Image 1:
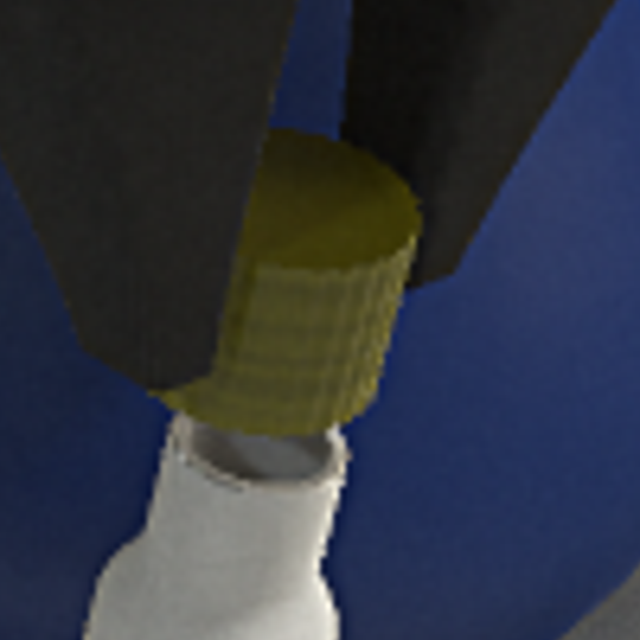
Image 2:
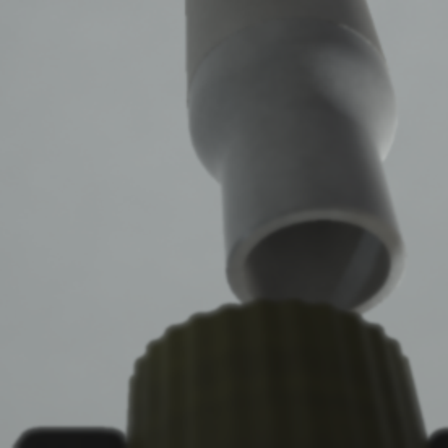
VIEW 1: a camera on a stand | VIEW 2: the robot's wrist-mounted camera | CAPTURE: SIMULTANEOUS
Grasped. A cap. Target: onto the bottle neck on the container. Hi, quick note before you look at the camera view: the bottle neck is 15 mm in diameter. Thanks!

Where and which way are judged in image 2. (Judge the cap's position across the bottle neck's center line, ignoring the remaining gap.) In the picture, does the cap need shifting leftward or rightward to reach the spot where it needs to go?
It needs shifting rightward.
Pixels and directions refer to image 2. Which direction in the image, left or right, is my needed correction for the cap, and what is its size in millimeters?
Right, 4.8 mm
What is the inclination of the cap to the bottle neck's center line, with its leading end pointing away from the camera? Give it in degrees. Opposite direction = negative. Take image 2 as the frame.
0
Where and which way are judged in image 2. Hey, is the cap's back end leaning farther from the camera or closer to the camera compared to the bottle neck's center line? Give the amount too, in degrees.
0°
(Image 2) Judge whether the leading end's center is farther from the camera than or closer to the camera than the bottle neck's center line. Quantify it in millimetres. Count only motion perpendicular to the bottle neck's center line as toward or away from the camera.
Farther, 0.1 mm
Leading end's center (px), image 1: (250, 362)
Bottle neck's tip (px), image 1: (259, 440)
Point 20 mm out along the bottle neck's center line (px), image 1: (309, 243)
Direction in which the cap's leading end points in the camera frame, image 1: [-0.06, 0.74, 0.67]
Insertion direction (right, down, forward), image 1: [-0.06, 0.74, 0.67]
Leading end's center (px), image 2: (269, 388)
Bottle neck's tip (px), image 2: (316, 271)
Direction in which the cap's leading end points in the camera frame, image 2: [0.00, -0.59, 0.81]
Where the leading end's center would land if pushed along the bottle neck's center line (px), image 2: (258, 277)
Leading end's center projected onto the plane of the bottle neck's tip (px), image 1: (225, 462)
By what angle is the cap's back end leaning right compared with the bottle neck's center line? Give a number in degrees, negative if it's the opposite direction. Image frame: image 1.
0
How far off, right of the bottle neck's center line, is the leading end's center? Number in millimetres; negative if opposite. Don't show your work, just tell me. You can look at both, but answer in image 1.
-2.3
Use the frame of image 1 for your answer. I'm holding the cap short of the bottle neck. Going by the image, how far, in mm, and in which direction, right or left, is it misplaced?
2.3 mm, left
